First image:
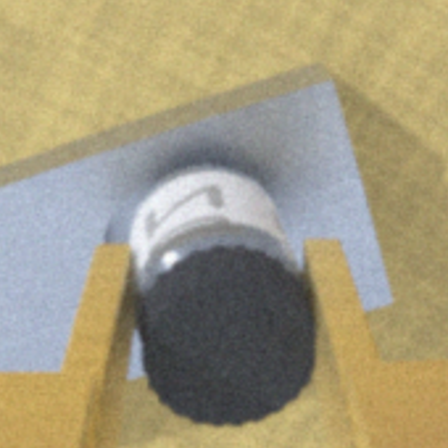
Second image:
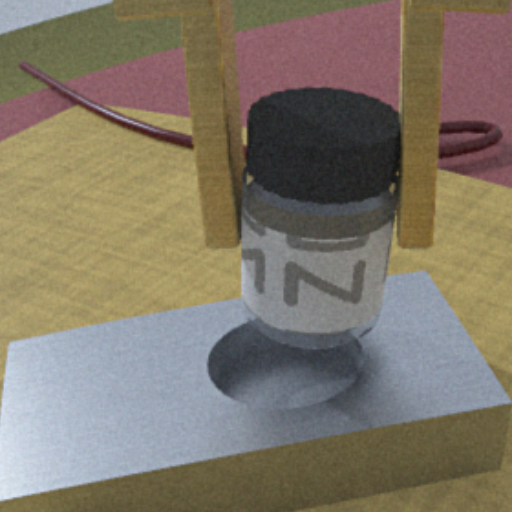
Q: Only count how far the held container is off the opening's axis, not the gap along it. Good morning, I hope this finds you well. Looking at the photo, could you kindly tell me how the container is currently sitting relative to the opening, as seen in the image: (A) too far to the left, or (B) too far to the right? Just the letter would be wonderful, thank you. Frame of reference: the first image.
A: B

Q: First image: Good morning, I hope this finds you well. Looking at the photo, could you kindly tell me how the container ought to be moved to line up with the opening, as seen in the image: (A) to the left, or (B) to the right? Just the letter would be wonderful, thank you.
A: A

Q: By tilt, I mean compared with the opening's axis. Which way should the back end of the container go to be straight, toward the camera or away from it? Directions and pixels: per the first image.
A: Toward the camera, by 3.1°.

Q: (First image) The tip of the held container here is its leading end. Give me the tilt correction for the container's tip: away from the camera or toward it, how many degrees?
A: Away from the camera, 3.1°

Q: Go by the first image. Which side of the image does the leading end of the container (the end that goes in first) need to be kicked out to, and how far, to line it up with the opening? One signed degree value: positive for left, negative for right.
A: -5.8°

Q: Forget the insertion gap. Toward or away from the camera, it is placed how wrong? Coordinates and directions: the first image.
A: Too much toward the camera
